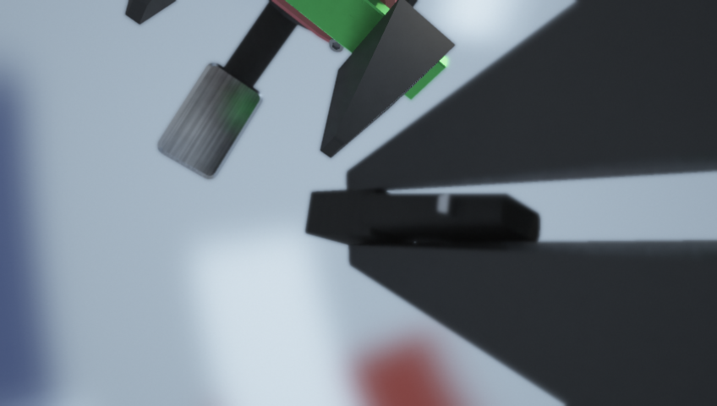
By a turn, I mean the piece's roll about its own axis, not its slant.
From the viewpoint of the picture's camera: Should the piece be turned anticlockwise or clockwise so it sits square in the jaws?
anticlockwise
